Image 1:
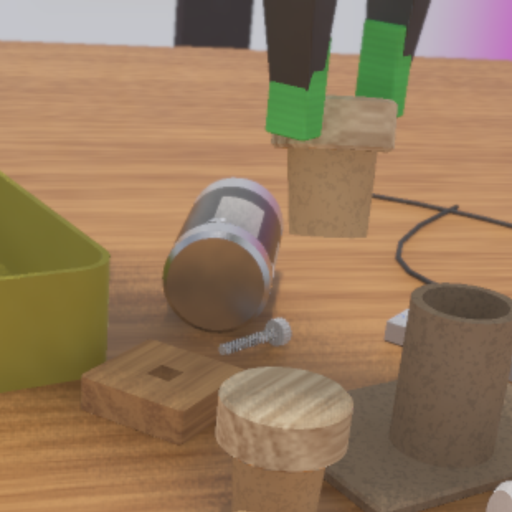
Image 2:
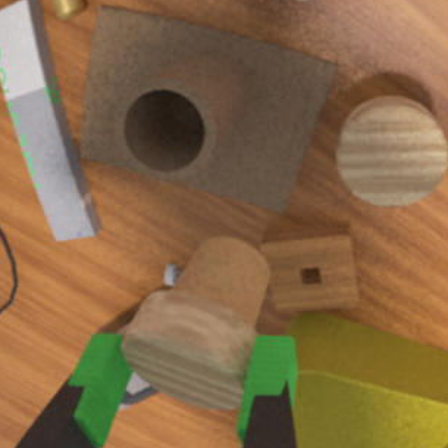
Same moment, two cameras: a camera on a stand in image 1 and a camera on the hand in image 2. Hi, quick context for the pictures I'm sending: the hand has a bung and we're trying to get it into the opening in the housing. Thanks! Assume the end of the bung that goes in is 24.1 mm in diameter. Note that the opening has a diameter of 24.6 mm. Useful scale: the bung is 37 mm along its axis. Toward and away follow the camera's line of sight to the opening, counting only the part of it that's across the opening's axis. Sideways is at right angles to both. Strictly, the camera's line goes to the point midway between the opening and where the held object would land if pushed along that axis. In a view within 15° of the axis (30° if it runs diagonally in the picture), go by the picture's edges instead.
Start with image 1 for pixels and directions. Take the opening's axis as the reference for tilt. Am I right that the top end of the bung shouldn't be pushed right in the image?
No
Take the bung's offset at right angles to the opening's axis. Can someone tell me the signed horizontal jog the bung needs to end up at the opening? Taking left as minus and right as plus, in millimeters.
+40.6 mm
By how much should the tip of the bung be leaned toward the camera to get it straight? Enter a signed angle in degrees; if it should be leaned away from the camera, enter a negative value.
-14.0°
